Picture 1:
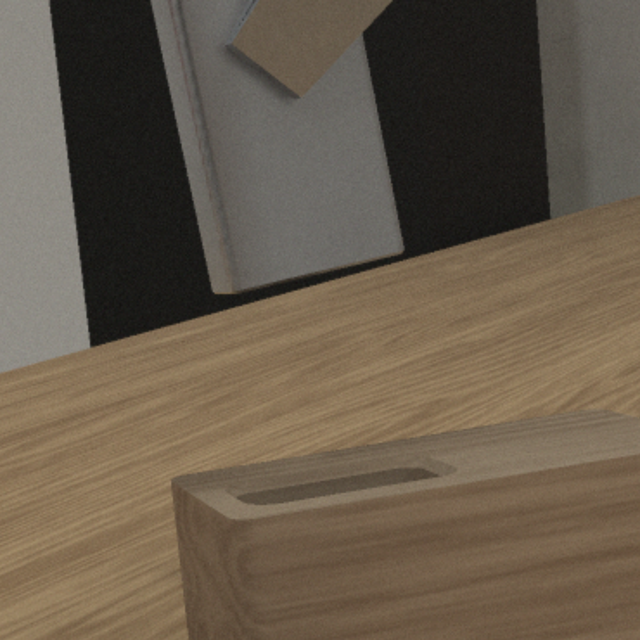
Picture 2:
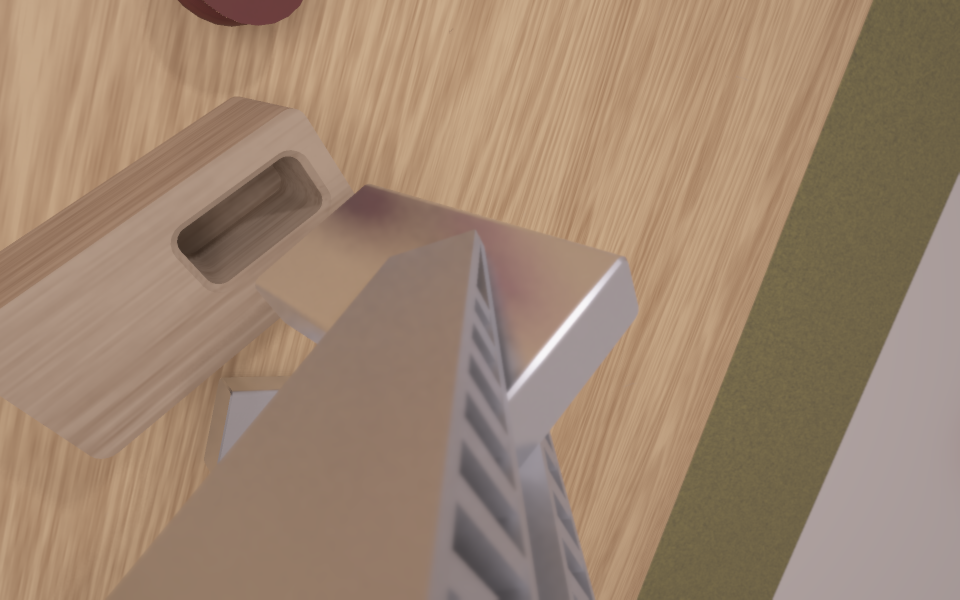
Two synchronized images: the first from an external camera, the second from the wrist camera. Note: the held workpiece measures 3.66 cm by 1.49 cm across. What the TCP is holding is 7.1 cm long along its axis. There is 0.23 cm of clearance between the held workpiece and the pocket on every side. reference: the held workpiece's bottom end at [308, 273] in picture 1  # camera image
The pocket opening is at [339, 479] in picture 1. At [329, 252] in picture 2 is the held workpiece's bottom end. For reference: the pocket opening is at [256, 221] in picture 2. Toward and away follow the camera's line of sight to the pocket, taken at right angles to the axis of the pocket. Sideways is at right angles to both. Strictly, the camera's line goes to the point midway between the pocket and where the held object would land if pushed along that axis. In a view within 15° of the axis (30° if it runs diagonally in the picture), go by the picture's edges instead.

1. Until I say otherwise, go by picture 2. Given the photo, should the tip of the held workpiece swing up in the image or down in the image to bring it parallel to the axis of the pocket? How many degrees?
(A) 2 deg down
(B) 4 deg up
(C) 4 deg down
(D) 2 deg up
B
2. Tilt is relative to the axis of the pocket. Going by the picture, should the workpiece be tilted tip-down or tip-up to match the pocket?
tip-up
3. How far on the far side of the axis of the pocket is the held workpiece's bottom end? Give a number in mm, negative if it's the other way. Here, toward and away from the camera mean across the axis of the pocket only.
0.3
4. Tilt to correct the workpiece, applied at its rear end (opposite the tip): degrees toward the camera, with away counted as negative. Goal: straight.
5°
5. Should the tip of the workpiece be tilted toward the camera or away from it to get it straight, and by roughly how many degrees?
Away from the camera, 5°
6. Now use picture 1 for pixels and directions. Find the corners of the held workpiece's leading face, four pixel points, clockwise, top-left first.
[214, 294], [377, 254], [404, 253], [234, 294]
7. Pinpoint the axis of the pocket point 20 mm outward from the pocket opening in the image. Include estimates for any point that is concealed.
[330, 383]
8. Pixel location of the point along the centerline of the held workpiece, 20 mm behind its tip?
[287, 174]
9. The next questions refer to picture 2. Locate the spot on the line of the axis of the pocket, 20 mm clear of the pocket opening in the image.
[283, 238]
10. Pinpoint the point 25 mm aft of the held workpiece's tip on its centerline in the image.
[394, 281]
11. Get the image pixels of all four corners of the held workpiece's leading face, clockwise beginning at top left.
[253, 282], [368, 182], [393, 226], [288, 323]
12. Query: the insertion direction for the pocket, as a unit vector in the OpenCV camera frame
[-0.62, -0.32, 0.71]
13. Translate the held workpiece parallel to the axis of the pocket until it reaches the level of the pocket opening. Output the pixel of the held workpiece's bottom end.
[263, 213]
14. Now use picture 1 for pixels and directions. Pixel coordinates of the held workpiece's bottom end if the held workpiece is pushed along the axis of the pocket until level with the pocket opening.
[327, 482]
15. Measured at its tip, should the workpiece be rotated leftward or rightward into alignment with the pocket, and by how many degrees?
Leftward, 6°
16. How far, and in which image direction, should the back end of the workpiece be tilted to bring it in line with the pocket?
6° to the right
